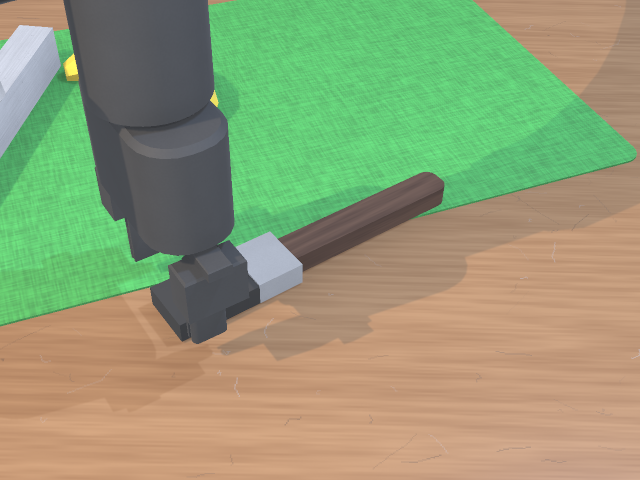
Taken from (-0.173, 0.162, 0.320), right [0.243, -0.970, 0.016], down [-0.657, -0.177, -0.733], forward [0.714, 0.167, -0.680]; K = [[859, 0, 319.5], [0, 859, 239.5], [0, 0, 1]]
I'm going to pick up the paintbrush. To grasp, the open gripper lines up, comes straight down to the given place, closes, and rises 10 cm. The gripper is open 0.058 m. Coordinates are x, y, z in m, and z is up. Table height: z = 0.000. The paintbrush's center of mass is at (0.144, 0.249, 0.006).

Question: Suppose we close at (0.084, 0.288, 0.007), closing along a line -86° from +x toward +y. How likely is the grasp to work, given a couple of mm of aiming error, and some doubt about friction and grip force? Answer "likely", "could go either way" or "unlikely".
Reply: unlikely
